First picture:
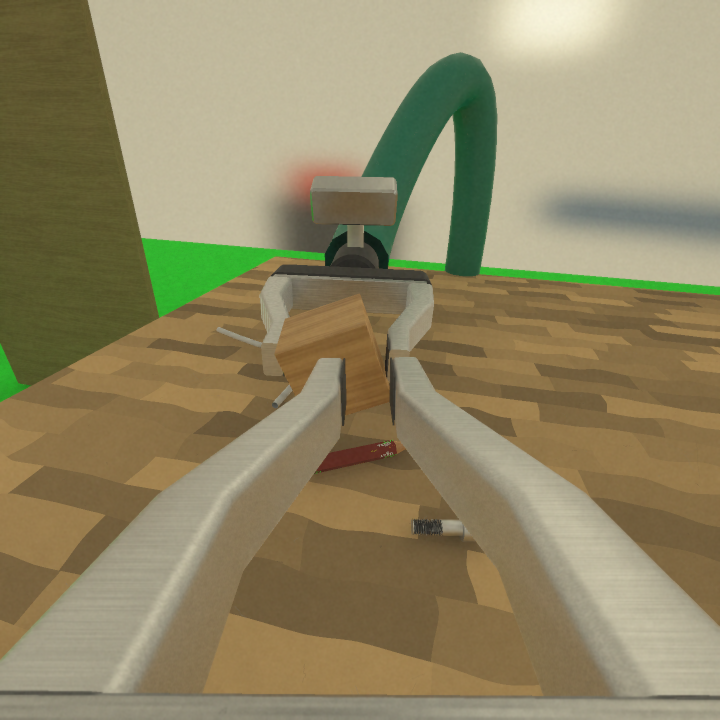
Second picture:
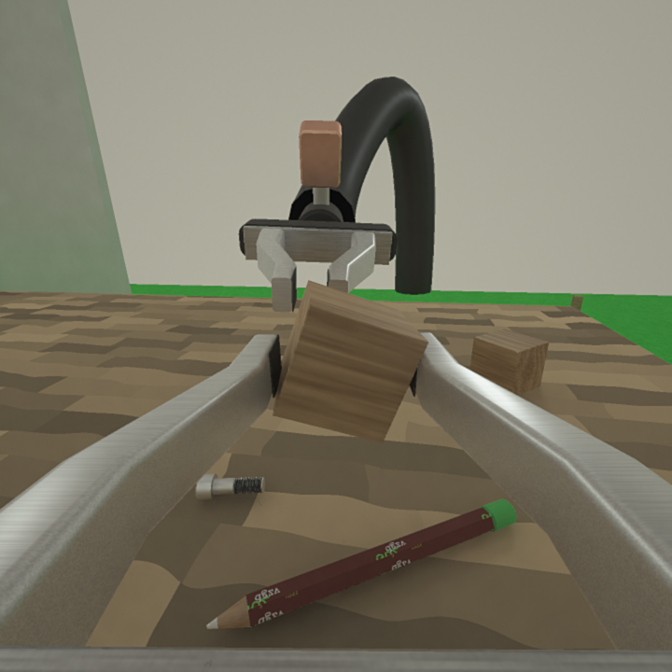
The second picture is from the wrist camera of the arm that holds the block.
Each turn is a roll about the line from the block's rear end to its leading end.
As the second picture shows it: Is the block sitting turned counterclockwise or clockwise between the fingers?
clockwise
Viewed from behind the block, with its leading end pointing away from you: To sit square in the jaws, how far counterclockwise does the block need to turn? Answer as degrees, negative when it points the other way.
+21
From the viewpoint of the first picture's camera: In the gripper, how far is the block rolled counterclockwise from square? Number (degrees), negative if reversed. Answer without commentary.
+21
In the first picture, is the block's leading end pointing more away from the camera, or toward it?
toward
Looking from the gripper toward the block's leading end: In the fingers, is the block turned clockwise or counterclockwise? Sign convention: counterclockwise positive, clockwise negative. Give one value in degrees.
-21
